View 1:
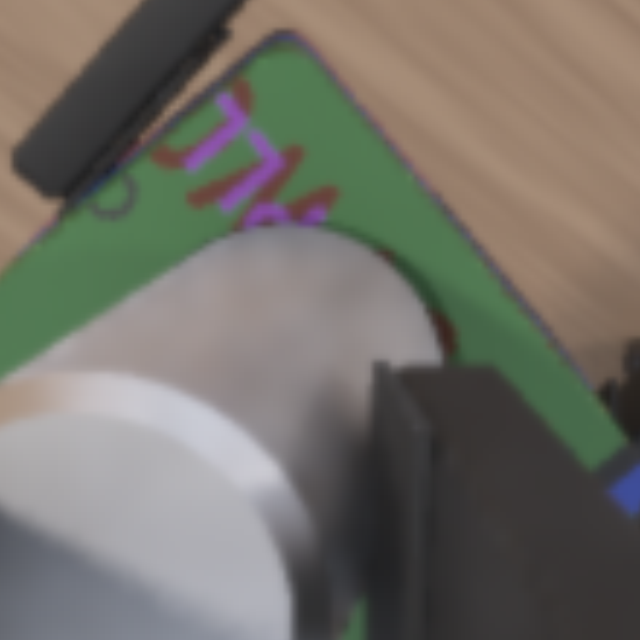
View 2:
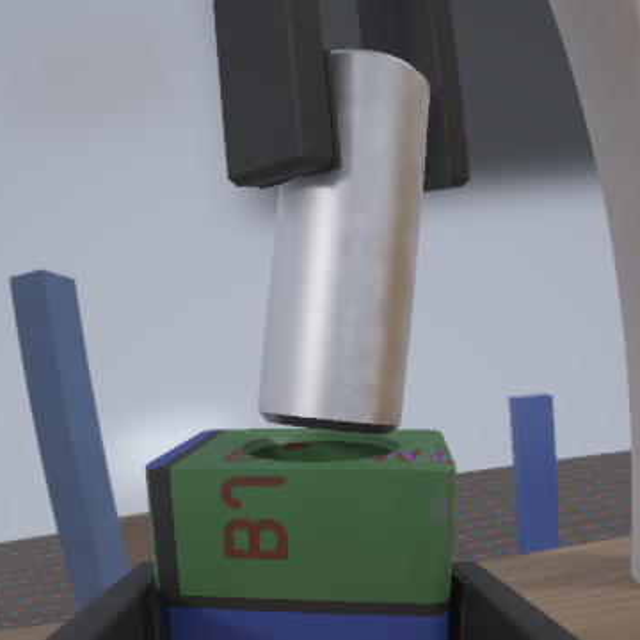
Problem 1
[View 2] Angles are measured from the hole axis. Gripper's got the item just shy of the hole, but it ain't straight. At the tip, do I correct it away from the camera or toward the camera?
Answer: Away
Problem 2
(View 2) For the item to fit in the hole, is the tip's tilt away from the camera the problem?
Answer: No
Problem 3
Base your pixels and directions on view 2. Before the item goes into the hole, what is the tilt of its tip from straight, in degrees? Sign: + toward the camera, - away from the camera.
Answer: +6.2°
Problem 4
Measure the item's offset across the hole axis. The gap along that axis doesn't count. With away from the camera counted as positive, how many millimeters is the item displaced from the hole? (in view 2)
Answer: -1.4 mm
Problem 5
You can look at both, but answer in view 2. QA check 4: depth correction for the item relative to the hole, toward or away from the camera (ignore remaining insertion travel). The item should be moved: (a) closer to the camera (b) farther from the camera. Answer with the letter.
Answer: b
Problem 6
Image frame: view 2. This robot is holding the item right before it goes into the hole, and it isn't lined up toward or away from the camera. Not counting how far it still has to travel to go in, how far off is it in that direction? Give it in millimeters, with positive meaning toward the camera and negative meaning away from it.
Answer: +1.4 mm
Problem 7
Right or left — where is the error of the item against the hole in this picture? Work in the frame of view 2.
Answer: Right
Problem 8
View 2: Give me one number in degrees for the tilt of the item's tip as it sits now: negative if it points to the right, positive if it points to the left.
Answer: +6.7°
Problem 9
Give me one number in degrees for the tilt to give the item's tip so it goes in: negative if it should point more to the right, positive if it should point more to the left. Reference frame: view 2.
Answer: -6.7°
